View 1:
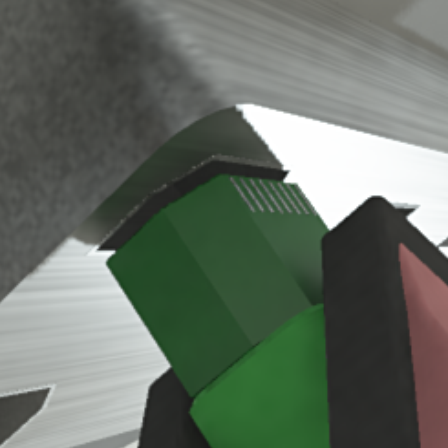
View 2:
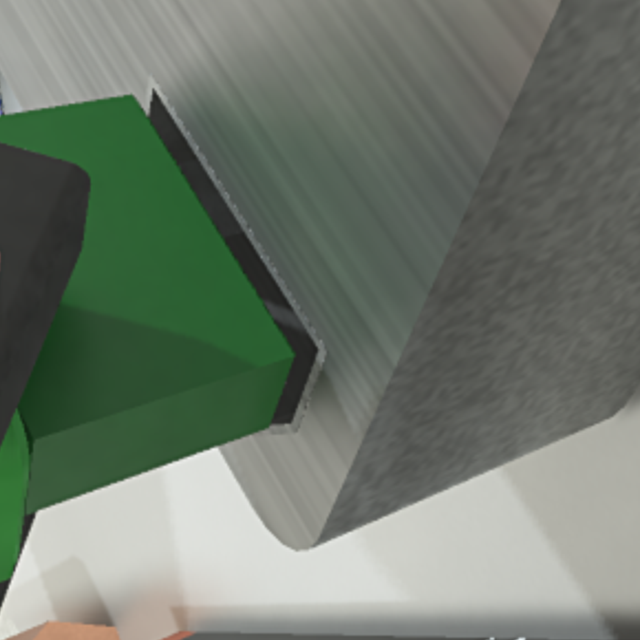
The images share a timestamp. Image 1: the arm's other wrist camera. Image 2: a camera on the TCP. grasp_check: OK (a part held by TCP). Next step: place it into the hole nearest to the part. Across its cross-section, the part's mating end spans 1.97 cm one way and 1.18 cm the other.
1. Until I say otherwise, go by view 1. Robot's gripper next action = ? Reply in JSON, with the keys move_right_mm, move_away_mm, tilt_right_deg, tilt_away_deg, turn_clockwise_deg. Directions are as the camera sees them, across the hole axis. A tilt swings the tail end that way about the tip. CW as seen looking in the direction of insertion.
{"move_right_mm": 0.0, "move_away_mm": 0.0, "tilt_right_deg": 0, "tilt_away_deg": 0, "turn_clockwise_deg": 0}
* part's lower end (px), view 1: (214, 218)
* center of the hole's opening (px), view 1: (207, 208)
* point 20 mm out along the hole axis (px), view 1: (333, 394)
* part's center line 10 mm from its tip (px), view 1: (276, 310)
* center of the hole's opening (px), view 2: (215, 278)
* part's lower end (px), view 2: (197, 283)
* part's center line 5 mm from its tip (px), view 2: (112, 305)
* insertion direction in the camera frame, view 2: [0.73, -0.26, 0.64]
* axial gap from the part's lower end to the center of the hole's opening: 1.1 mm
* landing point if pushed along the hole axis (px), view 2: (215, 278)
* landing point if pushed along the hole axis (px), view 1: (207, 208)
